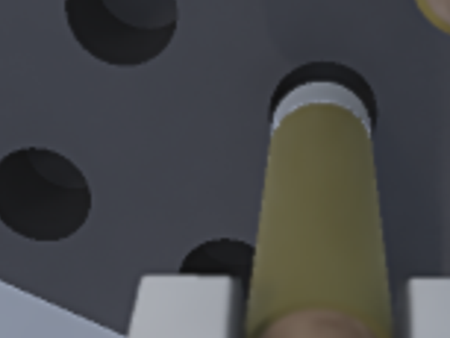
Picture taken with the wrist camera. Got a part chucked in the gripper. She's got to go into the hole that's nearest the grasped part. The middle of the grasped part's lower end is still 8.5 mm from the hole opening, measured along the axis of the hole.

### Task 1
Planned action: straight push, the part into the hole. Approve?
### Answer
Yes. It's lined up and straight, so guide it straight in.
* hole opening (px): (323, 114)
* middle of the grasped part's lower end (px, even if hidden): (320, 126)
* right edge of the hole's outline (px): (377, 113)
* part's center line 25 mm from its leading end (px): (320, 187)
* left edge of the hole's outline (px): (268, 114)
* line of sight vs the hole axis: 19°
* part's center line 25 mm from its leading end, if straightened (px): (320, 187)
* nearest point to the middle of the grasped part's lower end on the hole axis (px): (323, 131)
